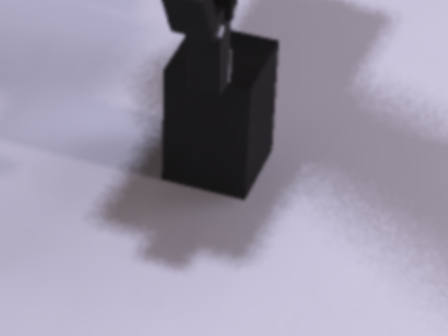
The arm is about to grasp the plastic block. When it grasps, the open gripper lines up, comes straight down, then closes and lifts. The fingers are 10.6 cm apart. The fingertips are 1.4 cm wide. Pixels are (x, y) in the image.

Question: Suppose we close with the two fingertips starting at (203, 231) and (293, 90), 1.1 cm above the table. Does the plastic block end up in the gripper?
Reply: Yes
